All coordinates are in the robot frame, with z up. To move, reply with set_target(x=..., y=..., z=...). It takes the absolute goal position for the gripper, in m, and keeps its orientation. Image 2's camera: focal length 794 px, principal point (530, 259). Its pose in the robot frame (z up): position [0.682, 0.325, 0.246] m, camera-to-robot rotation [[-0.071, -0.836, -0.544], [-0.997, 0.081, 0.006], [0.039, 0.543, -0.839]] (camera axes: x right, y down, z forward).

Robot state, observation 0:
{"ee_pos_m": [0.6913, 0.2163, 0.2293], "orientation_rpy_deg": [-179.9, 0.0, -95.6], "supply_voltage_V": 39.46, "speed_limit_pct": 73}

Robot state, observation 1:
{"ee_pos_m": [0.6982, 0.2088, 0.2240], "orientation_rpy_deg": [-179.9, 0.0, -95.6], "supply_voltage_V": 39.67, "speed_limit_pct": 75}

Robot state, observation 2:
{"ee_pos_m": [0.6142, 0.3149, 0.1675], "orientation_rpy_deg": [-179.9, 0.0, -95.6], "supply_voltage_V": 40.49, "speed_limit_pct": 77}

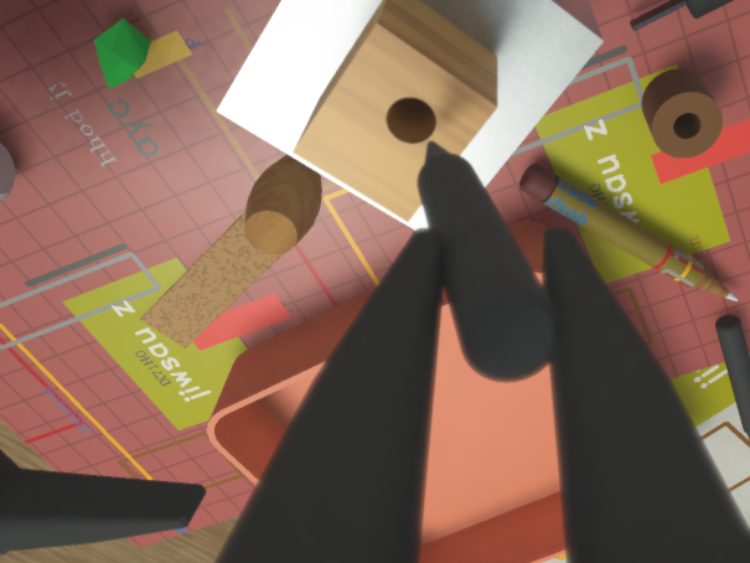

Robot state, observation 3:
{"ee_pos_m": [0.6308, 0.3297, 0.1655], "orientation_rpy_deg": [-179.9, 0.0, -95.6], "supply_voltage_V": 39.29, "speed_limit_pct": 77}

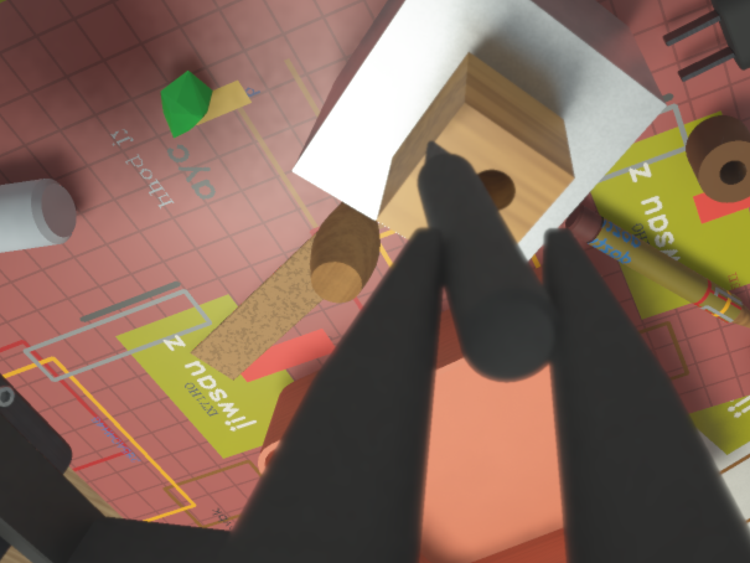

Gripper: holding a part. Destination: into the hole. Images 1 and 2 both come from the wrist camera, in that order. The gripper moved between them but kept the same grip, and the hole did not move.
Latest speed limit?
77%
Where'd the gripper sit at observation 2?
[0.6142, 0.3149, 0.1675]
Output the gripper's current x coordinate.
0.6308
